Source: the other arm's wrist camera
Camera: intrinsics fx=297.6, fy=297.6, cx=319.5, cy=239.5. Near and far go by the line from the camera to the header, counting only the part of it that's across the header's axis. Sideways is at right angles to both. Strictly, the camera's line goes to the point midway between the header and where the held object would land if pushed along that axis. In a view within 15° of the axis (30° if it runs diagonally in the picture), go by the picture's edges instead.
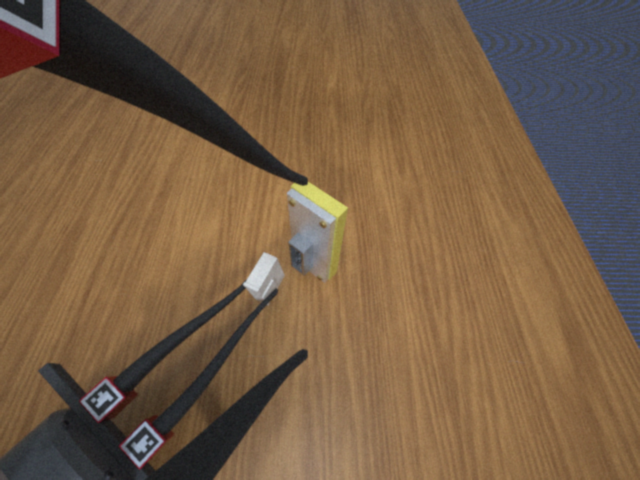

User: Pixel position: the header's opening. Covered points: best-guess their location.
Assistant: (296, 260)
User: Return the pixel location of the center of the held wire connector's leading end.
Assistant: (275, 264)
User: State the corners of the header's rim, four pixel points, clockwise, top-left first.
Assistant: (290, 245), (300, 253), (302, 273), (292, 266)
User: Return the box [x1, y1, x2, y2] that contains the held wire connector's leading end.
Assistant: [264, 252, 284, 275]
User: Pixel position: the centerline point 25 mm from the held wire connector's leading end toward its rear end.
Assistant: (258, 293)
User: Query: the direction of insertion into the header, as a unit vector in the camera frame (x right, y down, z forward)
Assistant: [0.64, -0.65, 0.42]
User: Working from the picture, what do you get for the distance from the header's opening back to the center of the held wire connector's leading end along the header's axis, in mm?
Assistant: 18.7 mm
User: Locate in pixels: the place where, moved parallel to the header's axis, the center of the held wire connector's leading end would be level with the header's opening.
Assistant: (291, 248)
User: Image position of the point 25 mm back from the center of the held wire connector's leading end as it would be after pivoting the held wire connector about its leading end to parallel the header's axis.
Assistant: (251, 287)
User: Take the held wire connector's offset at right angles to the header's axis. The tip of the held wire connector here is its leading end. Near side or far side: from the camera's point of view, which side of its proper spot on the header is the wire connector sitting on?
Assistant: Near side
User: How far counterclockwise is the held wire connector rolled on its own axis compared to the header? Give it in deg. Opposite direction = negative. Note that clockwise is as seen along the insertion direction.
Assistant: 0
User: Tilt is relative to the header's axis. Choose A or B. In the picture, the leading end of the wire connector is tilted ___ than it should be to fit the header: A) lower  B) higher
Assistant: B
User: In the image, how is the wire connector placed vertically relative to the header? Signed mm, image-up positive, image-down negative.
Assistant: +9.5 mm
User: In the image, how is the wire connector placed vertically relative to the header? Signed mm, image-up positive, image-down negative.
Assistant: +9.5 mm
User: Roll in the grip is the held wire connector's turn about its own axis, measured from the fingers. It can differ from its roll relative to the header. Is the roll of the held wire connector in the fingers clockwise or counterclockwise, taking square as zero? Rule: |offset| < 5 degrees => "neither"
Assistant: counterclockwise
